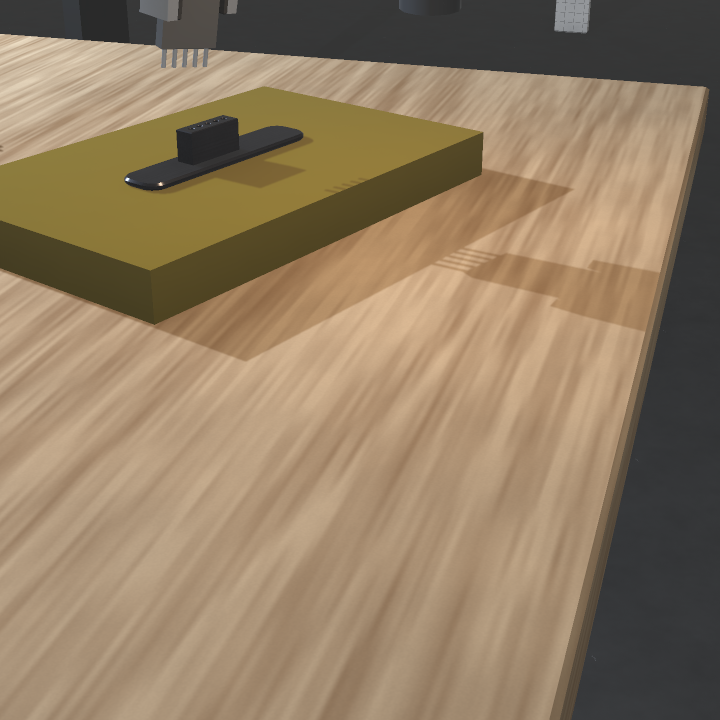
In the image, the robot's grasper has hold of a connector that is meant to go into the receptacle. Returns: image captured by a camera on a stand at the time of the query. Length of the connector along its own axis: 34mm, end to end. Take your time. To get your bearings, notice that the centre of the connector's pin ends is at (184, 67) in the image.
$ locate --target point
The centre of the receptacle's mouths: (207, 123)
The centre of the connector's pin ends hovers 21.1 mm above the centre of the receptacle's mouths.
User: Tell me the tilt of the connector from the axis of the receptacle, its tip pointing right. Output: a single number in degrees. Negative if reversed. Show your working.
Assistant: Tip at (184, 67)
20 mm back along its center line: (187, 21)
If it were straight, that would be at (181, 21)
The difference has a component of 6.1 px right
At about 2.31 px/mm, that's 6.1 / 2.31 = 2.6 mm
Its tail end leans asin(2.6 / 20) = 7° that way, so its tip points left
So: -7
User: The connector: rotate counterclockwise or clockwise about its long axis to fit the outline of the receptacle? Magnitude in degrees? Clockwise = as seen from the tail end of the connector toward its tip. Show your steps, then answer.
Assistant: Across its tip, its midline runs from (161, 67) to (206, 66)
Matched to the receptacle, that would run from (166, 69) to (201, 64)
So it's rolled about 19° clockwise
So: counterclockwise, 19 degrees
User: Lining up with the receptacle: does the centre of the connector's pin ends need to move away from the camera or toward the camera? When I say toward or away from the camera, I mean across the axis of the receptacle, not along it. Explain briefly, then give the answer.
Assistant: Tip at (184, 67), receptacle at (207, 123)
Gap along the axis ≈ 21.1 mm
Pushed straight in, it lands at (187, 113)
Its miss has a component of 10.5 px away from the camera
Scale that way ≈ 0.62 px/mm
Offset = 10.5 / 0.62 = 16.9 mm
So: toward
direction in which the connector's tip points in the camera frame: [-0.14, 0.88, 0.45]
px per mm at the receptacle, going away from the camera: 0.6
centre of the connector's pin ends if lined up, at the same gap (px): (204, 75)
